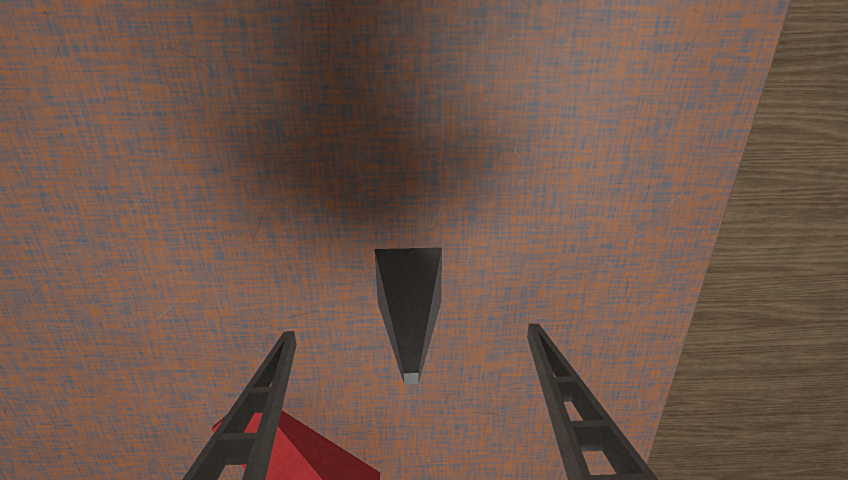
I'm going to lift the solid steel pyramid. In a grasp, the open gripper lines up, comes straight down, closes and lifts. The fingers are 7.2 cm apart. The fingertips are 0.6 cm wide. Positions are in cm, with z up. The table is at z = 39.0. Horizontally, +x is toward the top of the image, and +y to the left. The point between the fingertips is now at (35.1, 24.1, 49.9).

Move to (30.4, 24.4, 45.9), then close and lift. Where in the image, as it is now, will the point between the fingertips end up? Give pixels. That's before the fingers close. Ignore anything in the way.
(404, 361)

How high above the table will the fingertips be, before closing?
6.9 cm

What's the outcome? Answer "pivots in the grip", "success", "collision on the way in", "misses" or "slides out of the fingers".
success
